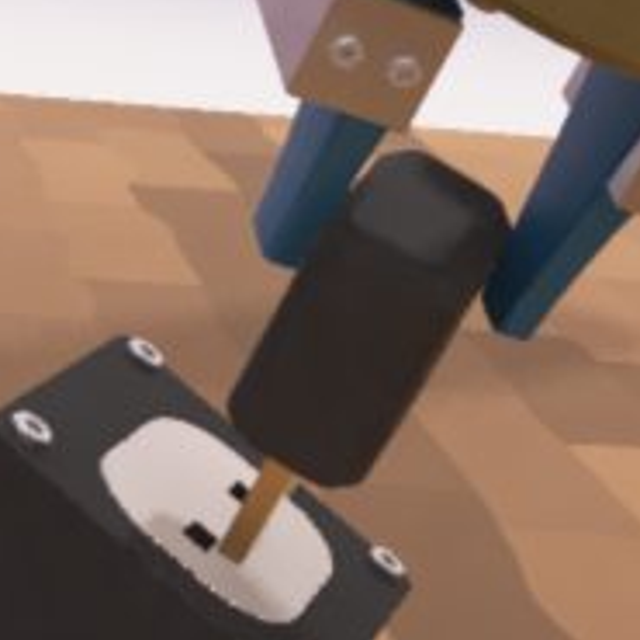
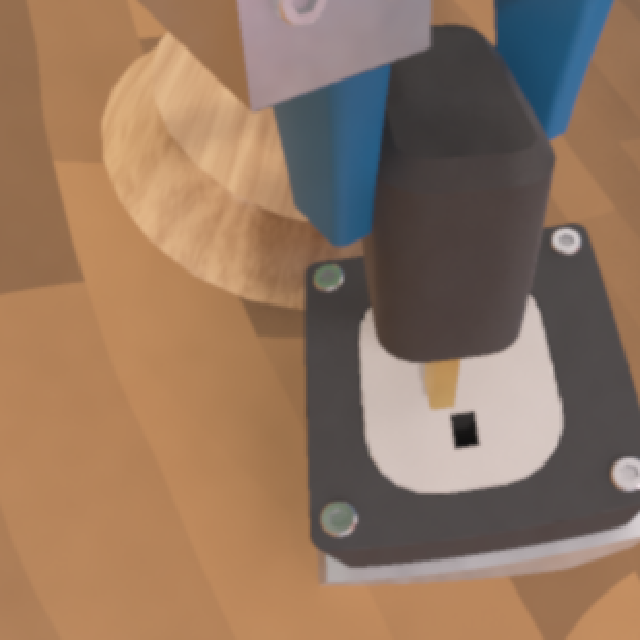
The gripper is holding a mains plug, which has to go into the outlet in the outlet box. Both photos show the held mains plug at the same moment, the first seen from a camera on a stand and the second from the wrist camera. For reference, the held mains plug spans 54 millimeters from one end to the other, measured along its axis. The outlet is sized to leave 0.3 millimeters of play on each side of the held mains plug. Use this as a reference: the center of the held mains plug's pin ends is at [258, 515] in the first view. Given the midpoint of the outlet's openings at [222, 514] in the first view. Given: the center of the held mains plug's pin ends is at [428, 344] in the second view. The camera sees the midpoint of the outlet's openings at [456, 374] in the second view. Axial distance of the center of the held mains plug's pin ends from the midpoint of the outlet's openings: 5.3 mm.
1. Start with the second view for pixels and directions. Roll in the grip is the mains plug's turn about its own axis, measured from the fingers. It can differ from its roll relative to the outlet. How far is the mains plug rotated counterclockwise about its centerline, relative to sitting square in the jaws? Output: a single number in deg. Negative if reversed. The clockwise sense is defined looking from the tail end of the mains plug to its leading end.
-30
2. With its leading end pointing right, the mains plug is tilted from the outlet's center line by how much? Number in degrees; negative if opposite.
-9
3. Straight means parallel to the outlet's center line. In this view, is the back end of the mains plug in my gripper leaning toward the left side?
No
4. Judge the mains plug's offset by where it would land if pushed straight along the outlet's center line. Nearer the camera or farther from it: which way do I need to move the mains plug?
Nearer the camera.
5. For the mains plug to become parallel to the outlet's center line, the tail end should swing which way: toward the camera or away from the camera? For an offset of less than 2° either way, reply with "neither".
Toward
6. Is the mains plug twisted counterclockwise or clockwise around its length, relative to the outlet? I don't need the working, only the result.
Counterclockwise
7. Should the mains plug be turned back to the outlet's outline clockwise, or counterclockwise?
clockwise
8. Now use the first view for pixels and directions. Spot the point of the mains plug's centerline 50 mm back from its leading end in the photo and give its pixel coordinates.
[416, 237]
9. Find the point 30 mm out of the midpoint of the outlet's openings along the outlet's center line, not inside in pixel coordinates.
[348, 361]
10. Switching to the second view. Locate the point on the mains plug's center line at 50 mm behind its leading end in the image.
[442, 108]
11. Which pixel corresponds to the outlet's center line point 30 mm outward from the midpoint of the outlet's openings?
[446, 294]
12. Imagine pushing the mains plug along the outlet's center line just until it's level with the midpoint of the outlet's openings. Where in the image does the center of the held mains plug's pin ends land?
[430, 357]
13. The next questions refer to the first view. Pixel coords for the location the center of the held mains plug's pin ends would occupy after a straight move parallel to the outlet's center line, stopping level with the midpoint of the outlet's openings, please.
[236, 542]
